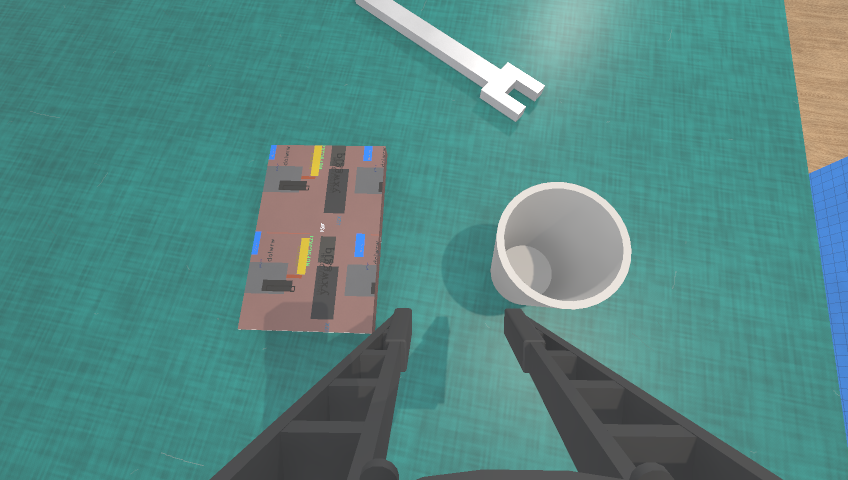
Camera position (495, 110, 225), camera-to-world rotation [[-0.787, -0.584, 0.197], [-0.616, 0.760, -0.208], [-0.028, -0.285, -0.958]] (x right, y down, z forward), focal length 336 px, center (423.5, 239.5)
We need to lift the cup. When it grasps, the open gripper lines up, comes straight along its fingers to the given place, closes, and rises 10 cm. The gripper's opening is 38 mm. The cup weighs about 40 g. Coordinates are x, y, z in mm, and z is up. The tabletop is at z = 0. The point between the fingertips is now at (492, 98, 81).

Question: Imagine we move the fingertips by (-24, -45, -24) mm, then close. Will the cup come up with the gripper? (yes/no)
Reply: no

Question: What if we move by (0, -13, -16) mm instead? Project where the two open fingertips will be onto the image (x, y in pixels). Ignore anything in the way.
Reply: (431, 300) and (512, 300)

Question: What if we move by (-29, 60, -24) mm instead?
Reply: (381, 478) and (469, 479)

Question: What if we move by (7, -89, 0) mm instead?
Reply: (516, 160) and (597, 159)

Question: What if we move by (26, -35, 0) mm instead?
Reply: (416, 222) and (500, 222)
